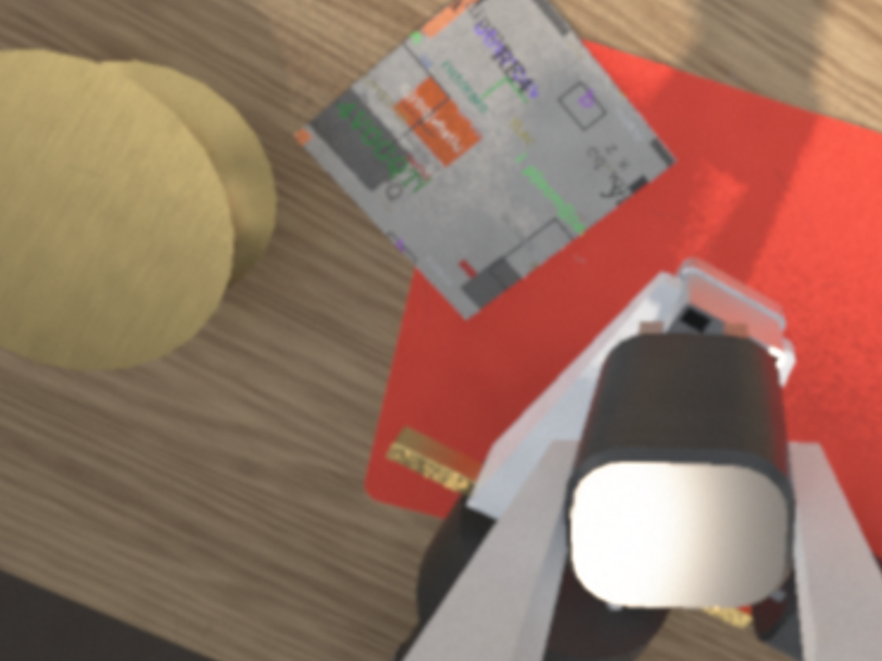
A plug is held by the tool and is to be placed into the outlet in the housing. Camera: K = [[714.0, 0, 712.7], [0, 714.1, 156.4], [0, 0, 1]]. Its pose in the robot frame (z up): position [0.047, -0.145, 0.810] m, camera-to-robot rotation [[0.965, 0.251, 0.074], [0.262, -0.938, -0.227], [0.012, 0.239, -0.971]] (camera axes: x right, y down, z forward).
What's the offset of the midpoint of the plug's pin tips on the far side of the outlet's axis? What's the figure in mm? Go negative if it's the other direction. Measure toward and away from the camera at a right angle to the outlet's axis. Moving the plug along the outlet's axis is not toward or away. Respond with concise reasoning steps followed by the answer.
Tip at x=693, y=359, outlet at x=711, y=365
Gap along the axis ≈ 1.9 mm
Pushed straight in, it lands at x=693, y=355
Its miss has a component of 9.1 px to the near side
Scale that way ≈ 3.19 px/mm
Offset = 9.1 / 3.19 = 2.9 mm
Final answer: -2.9
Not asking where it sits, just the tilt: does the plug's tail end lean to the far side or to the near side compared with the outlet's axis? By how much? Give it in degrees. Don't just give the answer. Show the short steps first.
If it were straight, the plug would be seen about 34° from end-on
It's seen about 33° from end-on
Its tail end leans 34 - 33 = 1° to the near side, so its tip points to the far side
Final answer: Near side, 1°
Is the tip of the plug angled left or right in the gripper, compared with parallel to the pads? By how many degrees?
0°
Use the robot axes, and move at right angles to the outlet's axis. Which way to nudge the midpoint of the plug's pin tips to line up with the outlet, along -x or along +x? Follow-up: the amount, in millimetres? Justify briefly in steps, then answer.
Move right ≈ 5.0 mm, along [0.98, 0.22, 0.02]
Move to the far side ≈ 2.9 mm, along [0.22, -0.97, -0.07]
x: 5.0 × 0.98 + 2.9 × 0.22 = 5.5 mm
Final answer: +x, 5.5 mm
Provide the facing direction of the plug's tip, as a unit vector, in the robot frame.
[0.02, 0.06, -1.00]
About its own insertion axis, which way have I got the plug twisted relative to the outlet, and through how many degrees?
Counterclockwise, through 31 degrees.
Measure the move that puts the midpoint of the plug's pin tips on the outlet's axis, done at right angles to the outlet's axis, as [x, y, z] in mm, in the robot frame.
[5.5, -1.7, -0.1]
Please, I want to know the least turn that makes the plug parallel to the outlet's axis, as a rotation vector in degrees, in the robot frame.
[1, 0, 0]
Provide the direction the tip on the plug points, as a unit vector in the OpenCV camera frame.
[0.02, -0.29, 0.96]
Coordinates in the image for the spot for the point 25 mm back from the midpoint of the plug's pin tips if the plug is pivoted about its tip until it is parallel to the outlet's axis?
x=689, y=420
